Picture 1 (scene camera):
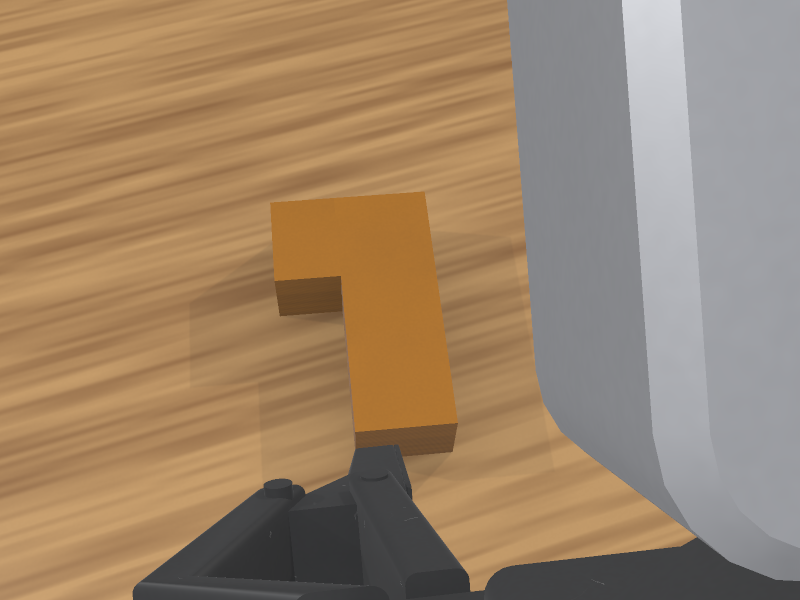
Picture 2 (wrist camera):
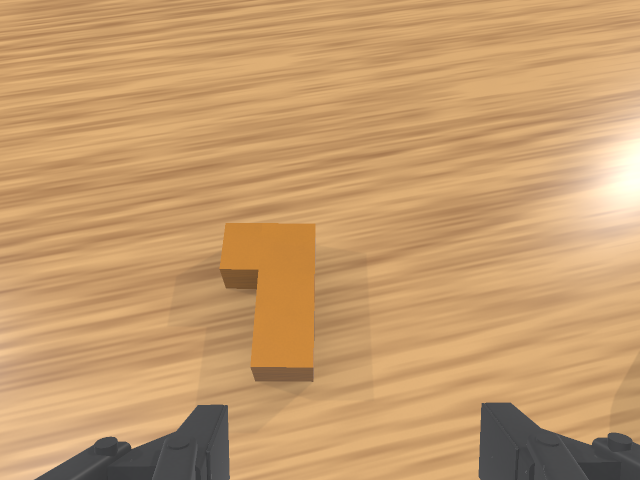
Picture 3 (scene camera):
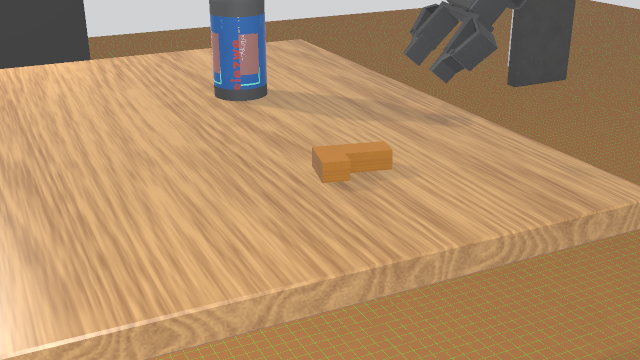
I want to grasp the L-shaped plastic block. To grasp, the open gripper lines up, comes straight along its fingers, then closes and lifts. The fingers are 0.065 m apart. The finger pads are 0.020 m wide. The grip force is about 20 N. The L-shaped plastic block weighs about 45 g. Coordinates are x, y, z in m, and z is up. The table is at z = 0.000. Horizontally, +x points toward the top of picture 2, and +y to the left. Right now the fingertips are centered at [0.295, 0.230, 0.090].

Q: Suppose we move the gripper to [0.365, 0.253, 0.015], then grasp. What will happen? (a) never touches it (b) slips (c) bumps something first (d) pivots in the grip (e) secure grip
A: e

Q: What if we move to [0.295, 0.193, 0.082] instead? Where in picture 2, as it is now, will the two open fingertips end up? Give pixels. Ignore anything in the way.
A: [371, 447] and [609, 445]

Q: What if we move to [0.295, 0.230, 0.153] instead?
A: [165, 359] and [596, 356]
